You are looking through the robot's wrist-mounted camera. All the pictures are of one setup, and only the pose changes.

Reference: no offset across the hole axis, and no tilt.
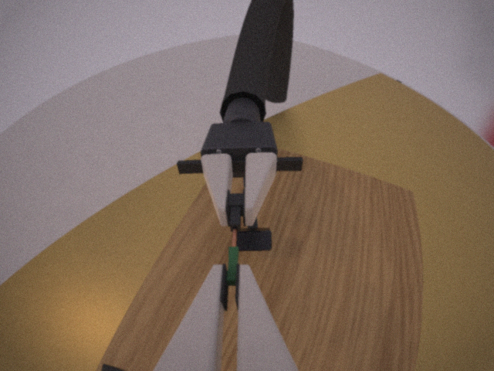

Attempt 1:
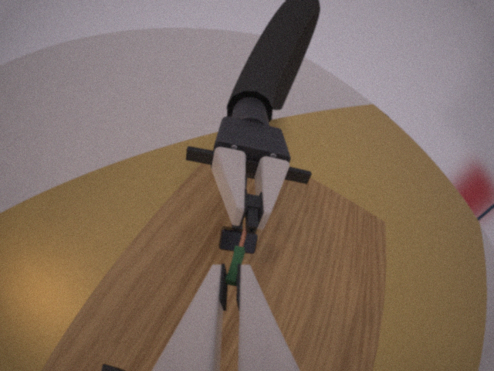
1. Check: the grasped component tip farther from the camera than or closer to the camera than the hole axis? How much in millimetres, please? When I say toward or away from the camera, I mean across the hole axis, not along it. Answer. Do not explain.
Closer, 0.7 mm
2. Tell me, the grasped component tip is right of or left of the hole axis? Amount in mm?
Left, 3.8 mm

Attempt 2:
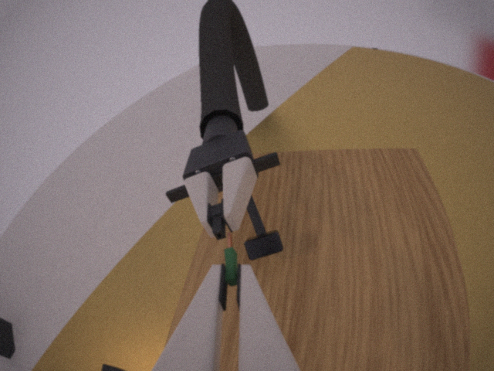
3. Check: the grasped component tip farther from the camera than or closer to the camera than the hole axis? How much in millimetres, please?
Closer, 5.2 mm
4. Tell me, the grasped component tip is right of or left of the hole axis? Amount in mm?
Right, 6.6 mm

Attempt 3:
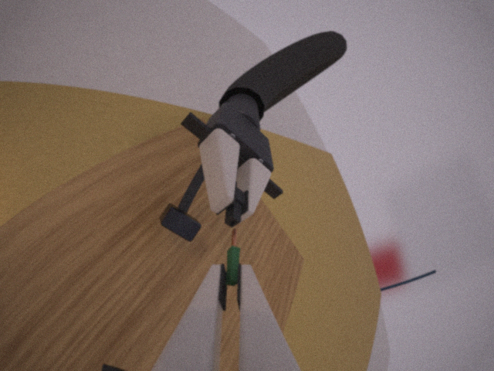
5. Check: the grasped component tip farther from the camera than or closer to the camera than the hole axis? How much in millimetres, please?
Farther, 4.9 mm
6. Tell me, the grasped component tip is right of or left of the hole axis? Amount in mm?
Right, 1.3 mm

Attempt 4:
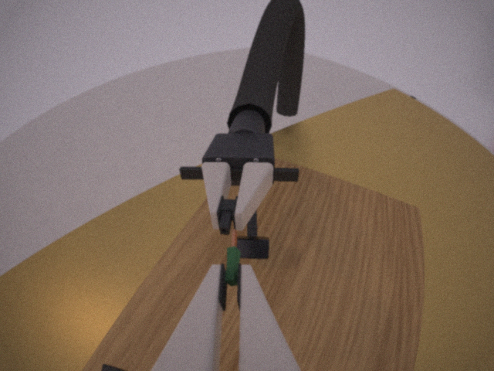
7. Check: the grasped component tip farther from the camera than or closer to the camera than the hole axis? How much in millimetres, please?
Closer, 8.3 mm
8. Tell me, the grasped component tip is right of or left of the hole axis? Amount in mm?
Right, 6.7 mm

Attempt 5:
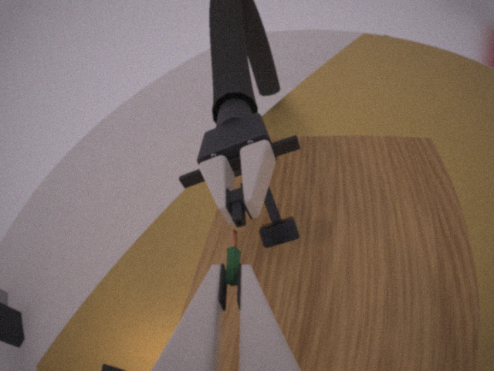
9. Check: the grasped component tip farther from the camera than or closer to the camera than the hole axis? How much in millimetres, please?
Farther, 4.3 mm
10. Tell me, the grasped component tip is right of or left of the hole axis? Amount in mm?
Left, 2.8 mm

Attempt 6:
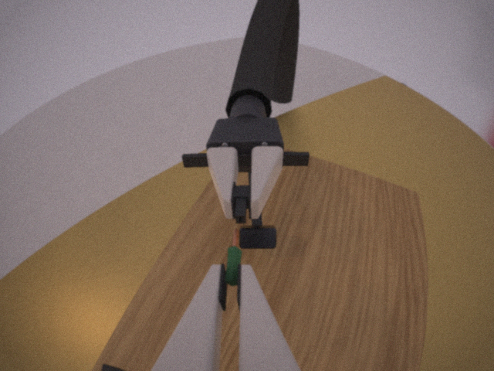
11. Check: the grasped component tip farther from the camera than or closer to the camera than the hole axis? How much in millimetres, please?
Farther, 5.8 mm
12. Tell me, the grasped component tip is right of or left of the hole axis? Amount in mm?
Left, 1.8 mm

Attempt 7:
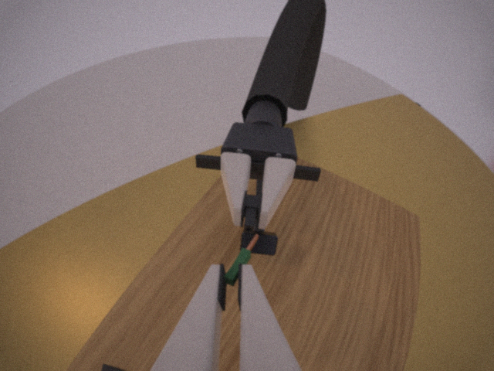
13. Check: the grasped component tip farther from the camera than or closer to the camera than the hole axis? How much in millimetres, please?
Farther, 0.1 mm
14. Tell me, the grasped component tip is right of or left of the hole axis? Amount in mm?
Right, 5.4 mm
